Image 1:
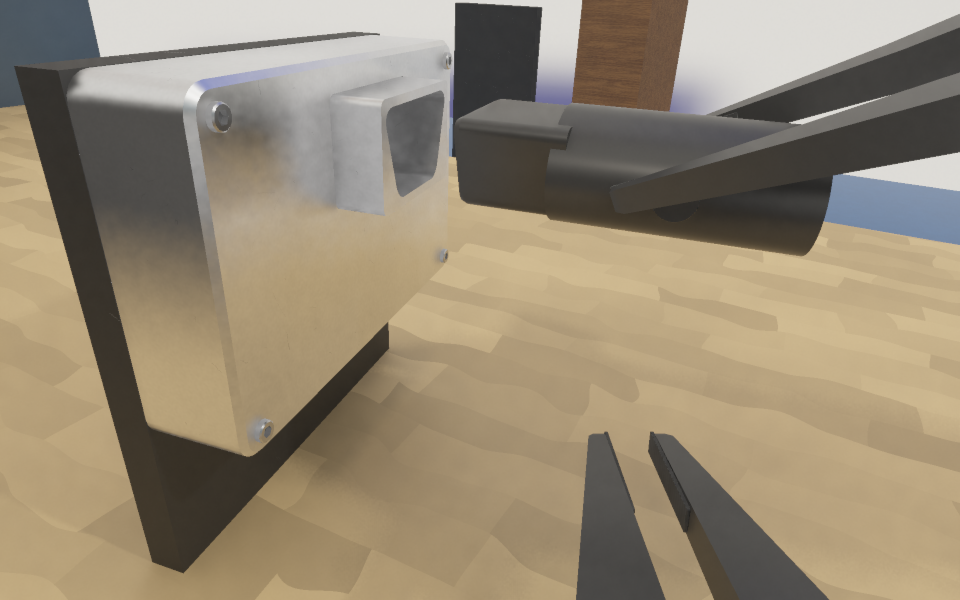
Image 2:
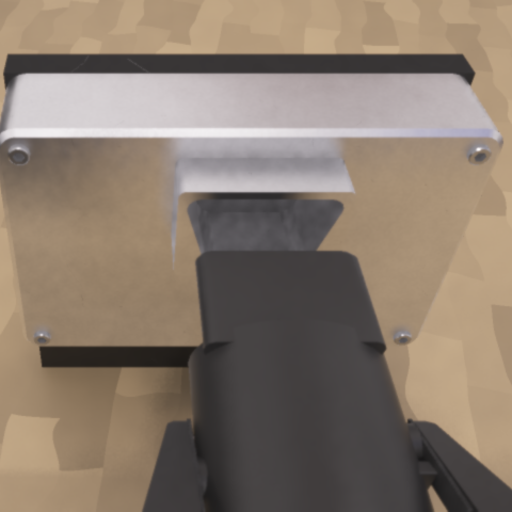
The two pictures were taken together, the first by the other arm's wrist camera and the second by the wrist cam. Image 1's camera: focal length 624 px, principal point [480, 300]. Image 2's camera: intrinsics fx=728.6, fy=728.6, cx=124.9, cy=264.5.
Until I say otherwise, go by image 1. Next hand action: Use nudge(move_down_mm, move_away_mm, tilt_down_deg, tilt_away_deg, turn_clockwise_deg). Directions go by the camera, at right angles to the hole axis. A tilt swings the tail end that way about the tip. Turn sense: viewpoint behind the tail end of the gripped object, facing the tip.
nudge(0.0, 0.0, 0, 0, 0)
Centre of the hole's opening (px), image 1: [418, 144]
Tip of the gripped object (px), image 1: [476, 151]
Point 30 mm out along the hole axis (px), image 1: [544, 159]
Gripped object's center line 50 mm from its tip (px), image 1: [707, 178]
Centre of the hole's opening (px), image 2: [260, 236]
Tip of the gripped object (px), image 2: [270, 283]
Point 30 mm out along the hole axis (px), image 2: [281, 344]
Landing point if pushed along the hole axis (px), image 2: [260, 236]
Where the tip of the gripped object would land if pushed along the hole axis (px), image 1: [418, 144]
